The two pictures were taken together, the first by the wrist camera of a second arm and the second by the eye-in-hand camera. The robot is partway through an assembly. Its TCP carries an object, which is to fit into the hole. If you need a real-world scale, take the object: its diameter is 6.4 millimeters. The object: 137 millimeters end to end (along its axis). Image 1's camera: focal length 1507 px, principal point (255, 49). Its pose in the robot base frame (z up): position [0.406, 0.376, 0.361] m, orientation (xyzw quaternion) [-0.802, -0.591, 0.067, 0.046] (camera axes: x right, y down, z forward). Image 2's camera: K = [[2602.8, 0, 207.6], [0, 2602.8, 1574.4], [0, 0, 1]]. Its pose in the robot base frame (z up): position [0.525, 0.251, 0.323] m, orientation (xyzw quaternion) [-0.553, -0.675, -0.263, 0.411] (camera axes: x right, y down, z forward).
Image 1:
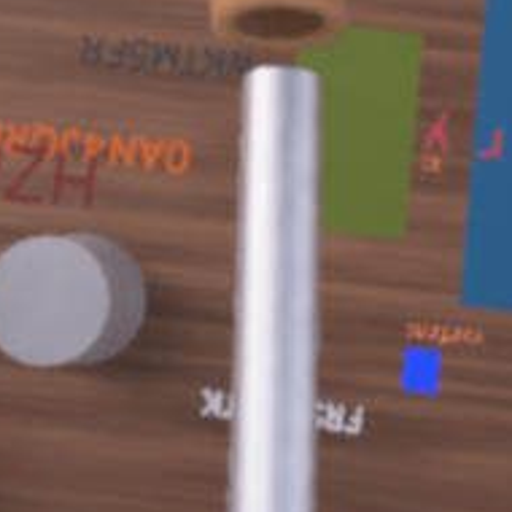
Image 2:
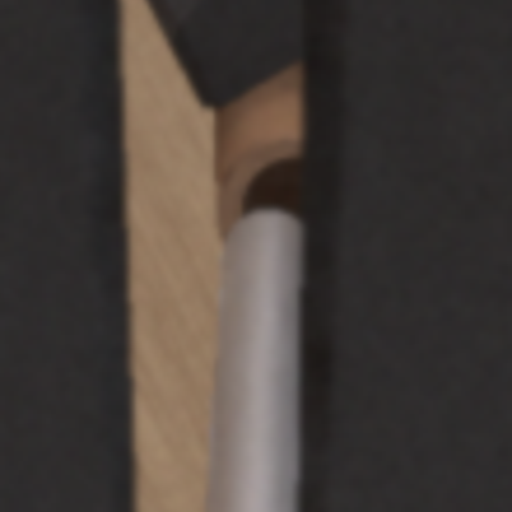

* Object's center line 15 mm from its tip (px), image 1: (277, 265)

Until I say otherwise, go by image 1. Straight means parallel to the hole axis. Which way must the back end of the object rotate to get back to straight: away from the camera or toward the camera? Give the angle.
Toward the camera, 2°

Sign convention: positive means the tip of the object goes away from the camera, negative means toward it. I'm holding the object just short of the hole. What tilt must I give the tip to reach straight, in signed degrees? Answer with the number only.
2
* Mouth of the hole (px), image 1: (278, 28)
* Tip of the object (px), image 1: (282, 80)

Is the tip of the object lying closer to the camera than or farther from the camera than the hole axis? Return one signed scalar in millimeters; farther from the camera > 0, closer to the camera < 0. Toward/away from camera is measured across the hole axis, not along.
2.1

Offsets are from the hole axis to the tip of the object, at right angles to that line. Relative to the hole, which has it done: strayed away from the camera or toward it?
away
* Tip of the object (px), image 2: (268, 257)
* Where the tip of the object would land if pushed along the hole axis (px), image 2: (267, 232)
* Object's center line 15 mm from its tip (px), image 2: (263, 371)
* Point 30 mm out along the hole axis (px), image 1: (275, 411)
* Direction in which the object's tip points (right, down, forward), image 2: [0.04, -0.80, 0.60]
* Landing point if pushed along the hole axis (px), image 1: (282, 39)
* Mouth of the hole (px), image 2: (292, 213)

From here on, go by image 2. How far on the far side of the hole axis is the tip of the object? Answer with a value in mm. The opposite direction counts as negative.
1.2
